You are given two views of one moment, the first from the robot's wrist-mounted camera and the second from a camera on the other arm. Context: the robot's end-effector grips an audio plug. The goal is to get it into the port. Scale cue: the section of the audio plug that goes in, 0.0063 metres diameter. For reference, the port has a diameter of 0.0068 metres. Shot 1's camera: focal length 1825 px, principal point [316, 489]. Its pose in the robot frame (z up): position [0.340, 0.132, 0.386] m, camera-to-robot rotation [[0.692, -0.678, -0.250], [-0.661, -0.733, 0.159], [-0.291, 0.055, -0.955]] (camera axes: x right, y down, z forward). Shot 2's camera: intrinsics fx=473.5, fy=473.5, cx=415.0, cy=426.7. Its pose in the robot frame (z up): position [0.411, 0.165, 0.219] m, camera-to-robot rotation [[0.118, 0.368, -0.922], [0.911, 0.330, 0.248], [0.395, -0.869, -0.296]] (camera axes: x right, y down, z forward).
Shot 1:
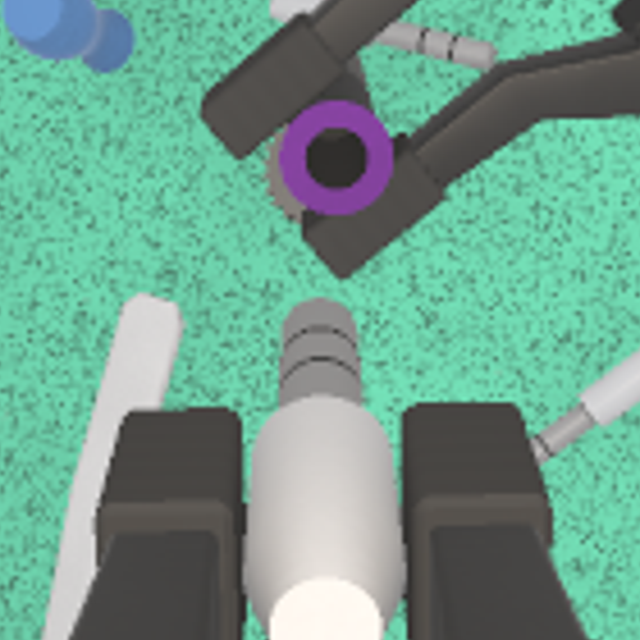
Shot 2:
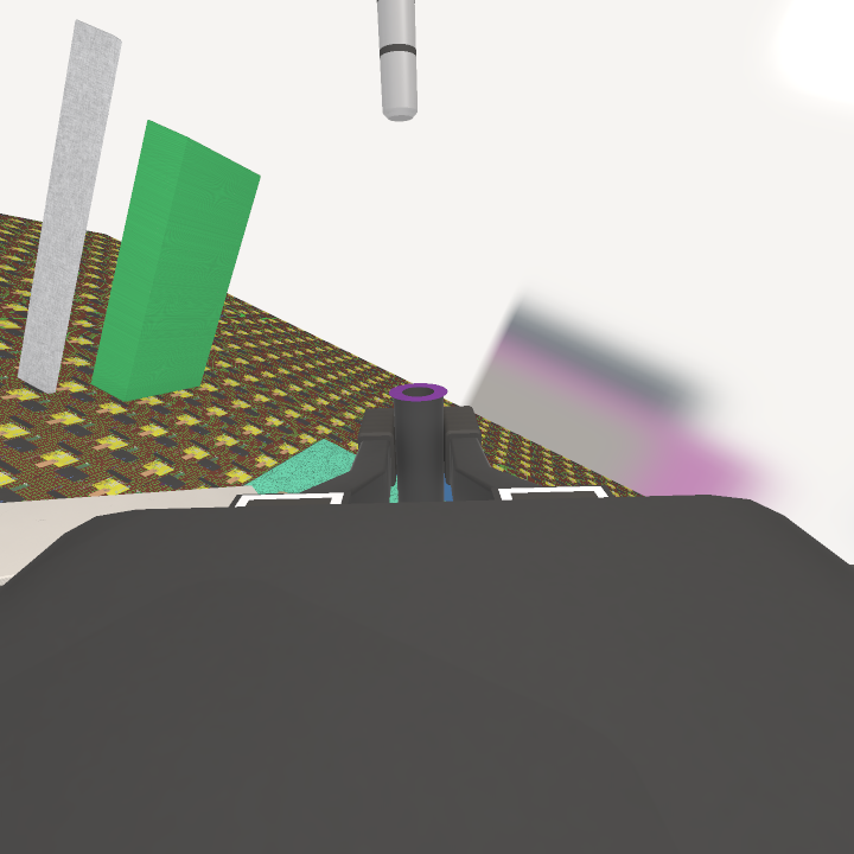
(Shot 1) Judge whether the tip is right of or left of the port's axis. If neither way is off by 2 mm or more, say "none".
Left
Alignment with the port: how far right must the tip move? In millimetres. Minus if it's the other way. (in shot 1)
+2.8
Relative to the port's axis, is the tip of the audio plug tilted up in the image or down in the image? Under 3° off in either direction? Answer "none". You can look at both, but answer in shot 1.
none
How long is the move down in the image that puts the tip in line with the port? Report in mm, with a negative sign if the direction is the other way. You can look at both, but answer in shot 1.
-4.7
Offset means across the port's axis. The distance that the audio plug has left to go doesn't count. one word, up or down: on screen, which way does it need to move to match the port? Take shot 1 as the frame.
up
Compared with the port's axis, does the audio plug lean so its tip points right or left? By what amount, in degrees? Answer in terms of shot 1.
1° right
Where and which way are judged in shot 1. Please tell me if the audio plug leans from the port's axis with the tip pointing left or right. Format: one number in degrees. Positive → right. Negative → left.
+1
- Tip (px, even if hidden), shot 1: [319, 331]
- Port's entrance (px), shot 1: [336, 158]
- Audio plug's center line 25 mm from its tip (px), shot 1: [321, 436]
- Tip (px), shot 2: [400, 118]
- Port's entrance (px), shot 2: [418, 391]
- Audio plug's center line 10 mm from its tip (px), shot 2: [397, 51]
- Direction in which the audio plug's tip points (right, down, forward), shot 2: [0.03, 0.93, 0.35]
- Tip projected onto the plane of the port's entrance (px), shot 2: [409, 384]
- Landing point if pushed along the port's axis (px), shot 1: [311, 202]
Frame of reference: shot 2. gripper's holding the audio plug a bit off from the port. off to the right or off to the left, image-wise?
to the left
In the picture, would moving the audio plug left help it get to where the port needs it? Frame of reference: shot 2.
No
